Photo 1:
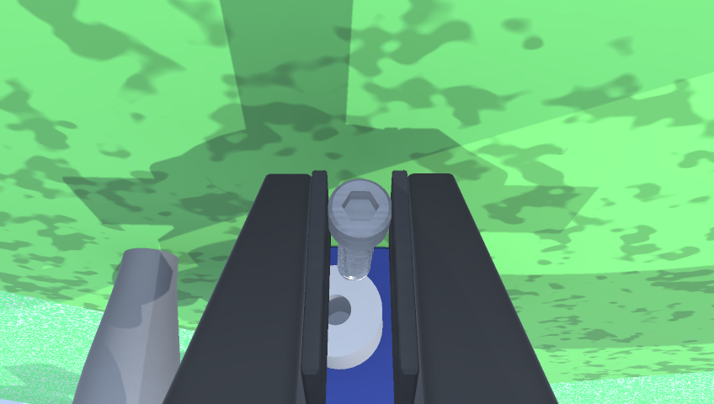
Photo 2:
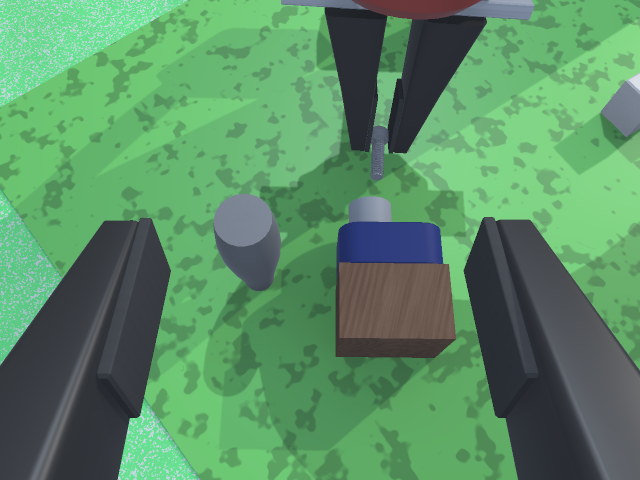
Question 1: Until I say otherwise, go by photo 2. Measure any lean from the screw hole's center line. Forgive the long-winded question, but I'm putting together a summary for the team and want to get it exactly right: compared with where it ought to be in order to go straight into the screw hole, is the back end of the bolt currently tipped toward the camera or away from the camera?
Away
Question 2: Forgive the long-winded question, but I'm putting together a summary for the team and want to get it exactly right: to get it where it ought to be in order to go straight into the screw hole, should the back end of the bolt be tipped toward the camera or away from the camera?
Toward
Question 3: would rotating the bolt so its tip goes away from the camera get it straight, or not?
yes
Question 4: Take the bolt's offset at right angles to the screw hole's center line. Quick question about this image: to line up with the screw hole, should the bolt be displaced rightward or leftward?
It should be displaced leftward.
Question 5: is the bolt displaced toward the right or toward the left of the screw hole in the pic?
toward the right
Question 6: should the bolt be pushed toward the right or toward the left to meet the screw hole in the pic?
toward the left
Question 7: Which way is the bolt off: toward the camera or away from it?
Away from the camera, 4 mm.
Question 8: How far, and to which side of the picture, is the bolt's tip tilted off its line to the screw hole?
4° to the left
